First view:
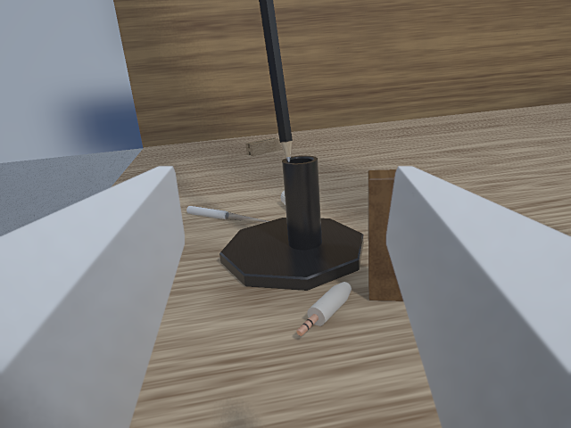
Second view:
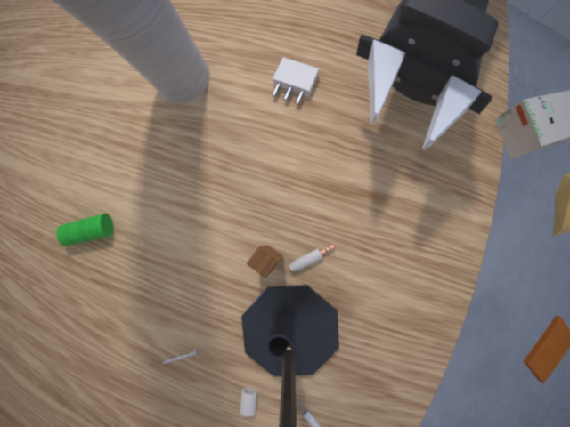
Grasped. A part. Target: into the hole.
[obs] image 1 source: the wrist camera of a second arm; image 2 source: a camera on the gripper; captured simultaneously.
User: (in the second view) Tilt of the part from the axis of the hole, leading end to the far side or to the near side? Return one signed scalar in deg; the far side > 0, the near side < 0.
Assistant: -4

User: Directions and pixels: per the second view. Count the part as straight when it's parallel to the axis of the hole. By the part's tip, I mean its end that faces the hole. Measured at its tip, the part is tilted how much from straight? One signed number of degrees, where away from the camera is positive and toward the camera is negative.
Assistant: -4°

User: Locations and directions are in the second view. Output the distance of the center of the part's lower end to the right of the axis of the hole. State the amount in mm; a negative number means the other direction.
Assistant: 7.2

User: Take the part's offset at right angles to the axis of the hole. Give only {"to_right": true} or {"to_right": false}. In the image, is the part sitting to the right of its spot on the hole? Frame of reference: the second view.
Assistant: {"to_right": true}

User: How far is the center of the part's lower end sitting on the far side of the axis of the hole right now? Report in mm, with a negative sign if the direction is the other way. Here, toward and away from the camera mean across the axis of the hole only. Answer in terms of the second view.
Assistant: -1.6

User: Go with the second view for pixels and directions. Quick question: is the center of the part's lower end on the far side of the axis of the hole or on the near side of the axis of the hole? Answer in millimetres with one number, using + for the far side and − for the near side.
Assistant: -1.6

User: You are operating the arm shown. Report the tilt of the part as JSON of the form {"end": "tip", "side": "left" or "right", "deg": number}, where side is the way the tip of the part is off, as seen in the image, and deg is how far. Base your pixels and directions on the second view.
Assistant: {"end": "tip", "side": "left", "deg": 3}

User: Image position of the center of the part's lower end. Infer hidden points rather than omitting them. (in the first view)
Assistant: (288, 161)

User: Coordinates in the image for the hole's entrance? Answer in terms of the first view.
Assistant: (299, 159)

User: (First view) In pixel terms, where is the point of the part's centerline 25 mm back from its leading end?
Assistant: (282, 117)

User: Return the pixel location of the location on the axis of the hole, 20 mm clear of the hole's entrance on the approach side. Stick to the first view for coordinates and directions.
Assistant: (297, 125)

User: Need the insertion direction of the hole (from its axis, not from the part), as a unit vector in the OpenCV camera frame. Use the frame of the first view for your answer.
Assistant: [0.08, 0.93, 0.36]

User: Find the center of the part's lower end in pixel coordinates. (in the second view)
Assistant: (289, 347)

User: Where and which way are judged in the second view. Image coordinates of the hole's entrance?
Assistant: (279, 347)

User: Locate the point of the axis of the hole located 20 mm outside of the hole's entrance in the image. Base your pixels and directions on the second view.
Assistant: (276, 357)

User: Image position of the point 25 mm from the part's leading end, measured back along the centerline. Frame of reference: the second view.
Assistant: (288, 362)

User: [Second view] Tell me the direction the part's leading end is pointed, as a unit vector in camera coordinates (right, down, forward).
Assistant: [0.02, 0.00, 1.00]

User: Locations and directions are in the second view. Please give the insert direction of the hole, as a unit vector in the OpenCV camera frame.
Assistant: [0.05, 0.08, 1.00]

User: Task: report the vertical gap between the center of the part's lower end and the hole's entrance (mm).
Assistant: 0.2

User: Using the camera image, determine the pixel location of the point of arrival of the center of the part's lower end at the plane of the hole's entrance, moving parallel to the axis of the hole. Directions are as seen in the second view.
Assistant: (289, 347)

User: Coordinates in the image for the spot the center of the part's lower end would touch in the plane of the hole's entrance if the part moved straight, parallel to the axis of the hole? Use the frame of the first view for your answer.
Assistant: (288, 162)

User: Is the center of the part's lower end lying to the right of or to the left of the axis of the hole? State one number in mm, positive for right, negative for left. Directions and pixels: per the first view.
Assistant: -6.4

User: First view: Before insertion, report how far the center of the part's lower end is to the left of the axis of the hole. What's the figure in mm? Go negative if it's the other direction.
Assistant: 6.4
